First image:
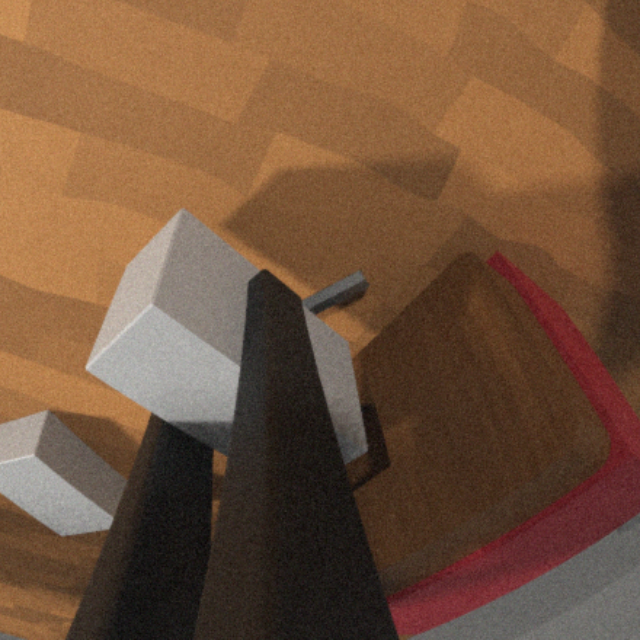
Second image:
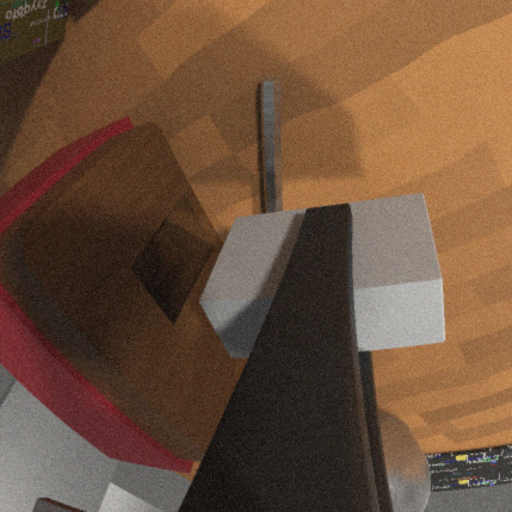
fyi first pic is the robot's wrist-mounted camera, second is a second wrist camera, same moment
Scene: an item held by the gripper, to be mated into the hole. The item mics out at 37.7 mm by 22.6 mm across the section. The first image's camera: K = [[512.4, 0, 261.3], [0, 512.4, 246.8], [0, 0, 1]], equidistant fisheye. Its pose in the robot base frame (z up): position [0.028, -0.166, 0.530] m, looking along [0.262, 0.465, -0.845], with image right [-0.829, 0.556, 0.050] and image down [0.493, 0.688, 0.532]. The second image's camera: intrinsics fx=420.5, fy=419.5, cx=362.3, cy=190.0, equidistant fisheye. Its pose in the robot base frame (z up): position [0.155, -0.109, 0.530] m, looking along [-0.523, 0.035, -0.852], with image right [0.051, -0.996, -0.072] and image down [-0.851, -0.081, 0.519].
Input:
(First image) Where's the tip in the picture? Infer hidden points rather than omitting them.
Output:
(324, 414)
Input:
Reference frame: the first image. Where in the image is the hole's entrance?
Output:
(349, 432)
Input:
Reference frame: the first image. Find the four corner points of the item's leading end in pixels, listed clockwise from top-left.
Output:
(291, 385), (348, 344), (367, 451), (296, 490)
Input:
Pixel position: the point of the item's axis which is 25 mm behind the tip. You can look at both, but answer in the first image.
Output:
(253, 365)
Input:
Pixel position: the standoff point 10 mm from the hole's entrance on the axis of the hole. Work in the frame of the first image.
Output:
(323, 421)
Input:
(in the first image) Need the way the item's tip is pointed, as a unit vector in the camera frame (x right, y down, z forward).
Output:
[0.72, 0.60, 0.34]
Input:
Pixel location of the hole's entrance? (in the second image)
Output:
(178, 255)
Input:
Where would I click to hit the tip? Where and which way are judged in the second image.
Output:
(231, 284)
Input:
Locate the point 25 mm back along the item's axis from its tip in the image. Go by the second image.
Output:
(313, 277)
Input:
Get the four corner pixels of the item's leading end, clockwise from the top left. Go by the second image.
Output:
(235, 219), (255, 271), (229, 355), (199, 301)
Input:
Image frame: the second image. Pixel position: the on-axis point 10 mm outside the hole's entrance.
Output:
(202, 250)
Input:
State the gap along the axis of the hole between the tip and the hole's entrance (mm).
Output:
18.5
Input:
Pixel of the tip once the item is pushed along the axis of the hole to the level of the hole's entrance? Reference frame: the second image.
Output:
(183, 291)
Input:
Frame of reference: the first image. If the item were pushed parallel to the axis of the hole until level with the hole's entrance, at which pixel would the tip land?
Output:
(374, 434)
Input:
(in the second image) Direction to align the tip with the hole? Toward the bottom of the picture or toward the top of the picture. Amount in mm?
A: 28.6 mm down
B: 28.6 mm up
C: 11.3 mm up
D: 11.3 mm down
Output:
C
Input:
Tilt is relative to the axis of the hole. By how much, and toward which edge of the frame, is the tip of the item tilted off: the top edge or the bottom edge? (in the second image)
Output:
4° toward the top edge
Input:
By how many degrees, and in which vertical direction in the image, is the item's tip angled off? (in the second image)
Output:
4° up
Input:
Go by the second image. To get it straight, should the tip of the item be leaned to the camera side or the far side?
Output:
Lean it 8° to the far side.
